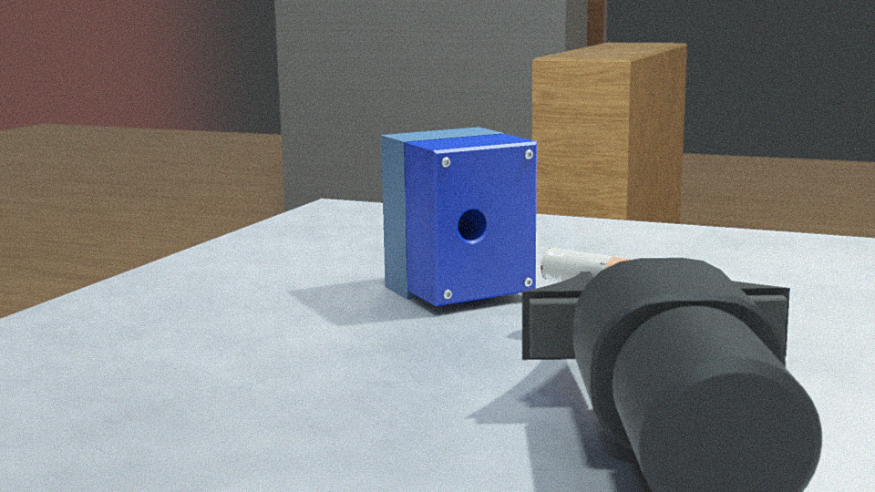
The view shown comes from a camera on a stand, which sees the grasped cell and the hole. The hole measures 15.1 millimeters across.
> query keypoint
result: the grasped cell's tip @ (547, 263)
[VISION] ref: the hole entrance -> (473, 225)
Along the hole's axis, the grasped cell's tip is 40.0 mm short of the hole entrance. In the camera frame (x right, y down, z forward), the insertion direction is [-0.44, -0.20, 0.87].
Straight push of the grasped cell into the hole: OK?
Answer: Not yet. Swing the grasped cell's rear end 12 degrees down in the image and 30 degrees towards the camera, pivoting on its tip. Move the grasped cell 3.5 mm up in the image and 18.6 mm towards the camera. Then guide it straight in.
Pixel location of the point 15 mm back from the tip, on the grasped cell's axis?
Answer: (578, 268)
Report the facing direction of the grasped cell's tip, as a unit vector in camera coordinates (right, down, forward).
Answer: [-0.85, -0.13, 0.50]
